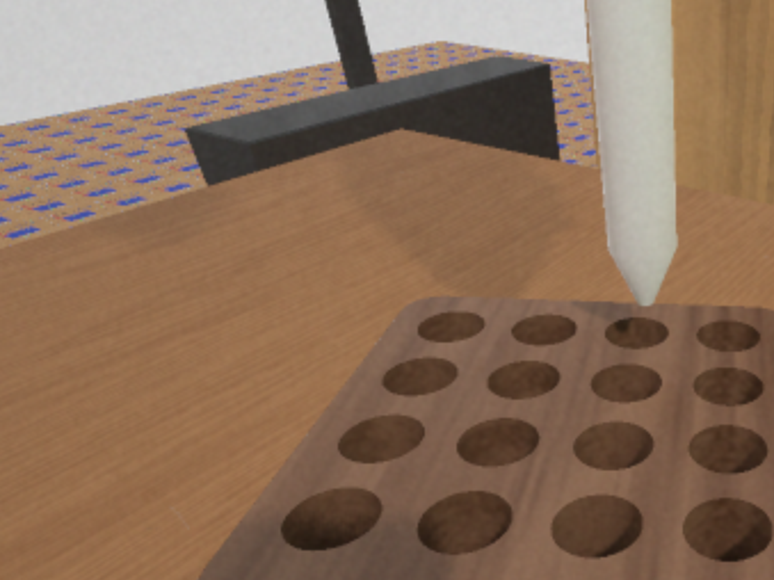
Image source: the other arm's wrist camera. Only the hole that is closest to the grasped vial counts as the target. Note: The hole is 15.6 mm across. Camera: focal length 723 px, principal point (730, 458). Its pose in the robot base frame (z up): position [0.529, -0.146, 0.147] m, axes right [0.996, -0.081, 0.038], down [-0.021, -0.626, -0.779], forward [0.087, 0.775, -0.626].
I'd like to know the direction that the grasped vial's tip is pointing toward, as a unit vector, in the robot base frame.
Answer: [0.01, 0.02, -1.00]

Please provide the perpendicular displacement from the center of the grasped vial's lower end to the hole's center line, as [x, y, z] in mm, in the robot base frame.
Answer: [-2.6, 6.3, 0.0]

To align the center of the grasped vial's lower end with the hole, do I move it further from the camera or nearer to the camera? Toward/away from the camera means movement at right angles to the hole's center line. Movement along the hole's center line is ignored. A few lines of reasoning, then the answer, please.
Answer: Tip at (645, 302), hole at (636, 332)
Gap along the axis ≈ 11.3 mm
Pushed straight in, it lands at (647, 345)
Its miss has a component of 13.1 px nearer to the camera
Scale that way ≈ 2.07 px/mm
Offset = 13.1 / 2.07 = 6.3 mm
=> Further

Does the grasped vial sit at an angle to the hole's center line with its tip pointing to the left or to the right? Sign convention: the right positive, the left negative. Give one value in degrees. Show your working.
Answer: Tip at (645, 302)
50 mm back along its center line: (632, 55)
If it were straight, that would be at (635, 53)
The difference has a component of 3.9 px to the left
At about 5.49 px/mm, that's 3.9 / 5.49 = 0.7 mm
Its top leans asin(0.7 / 50) = 1° that way, so its tip points to the right
=> 1

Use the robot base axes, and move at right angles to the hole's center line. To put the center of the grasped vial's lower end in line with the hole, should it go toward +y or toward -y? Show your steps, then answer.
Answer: Move to the right ≈ -2.3 mm, along [1.00, 0.04, 0.00]
Move further from the camera ≈ 6.3 mm, along [-0.04, 1.00, 0.00]
y: -2.3 × 0.04 + 6.3 × 1.0 = 6.2 mm
=> +y

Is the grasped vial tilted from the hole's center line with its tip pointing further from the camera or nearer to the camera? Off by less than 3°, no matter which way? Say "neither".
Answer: neither

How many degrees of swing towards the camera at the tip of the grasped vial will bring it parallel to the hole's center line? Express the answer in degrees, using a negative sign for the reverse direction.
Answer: 1

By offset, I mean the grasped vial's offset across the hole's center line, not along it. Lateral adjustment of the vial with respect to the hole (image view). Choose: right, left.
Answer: Left

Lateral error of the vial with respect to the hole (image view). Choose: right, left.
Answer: Right

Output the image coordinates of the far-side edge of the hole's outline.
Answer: (636, 317)

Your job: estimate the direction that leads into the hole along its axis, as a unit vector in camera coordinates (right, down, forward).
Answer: [-0.04, 0.78, 0.63]

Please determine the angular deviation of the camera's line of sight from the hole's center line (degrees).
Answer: 61°

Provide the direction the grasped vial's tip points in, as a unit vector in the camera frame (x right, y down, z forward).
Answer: [-0.03, 0.76, 0.65]

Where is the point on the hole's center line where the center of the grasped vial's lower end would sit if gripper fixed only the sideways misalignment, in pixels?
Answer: (634, 289)
